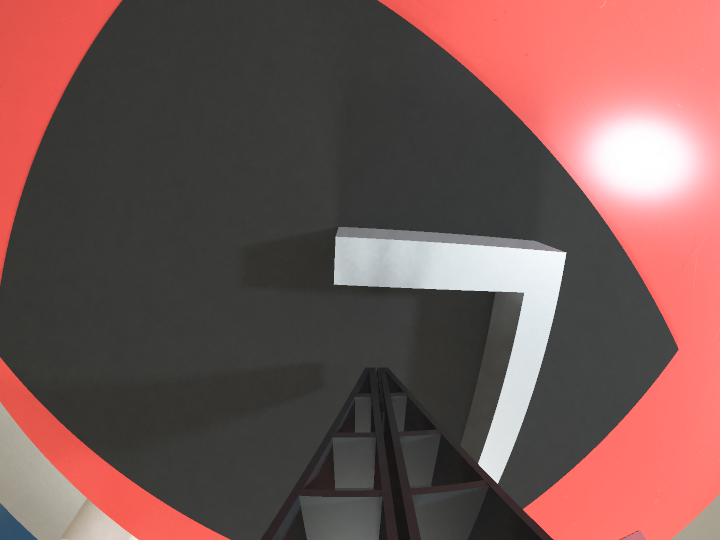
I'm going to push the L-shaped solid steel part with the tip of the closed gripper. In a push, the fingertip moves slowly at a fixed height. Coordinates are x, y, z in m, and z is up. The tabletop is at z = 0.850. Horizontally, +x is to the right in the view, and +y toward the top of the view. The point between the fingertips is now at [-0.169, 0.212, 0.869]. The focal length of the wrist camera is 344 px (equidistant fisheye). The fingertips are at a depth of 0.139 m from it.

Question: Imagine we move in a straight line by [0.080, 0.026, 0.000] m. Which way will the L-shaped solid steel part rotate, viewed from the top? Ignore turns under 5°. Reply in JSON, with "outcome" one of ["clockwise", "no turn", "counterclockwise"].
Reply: {"outcome": "no turn"}

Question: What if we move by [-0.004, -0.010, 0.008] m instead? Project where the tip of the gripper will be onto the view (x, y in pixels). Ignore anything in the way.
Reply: [365, 412]

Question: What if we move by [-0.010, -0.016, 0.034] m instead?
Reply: [352, 465]

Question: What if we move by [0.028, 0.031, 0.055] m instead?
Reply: [500, 391]
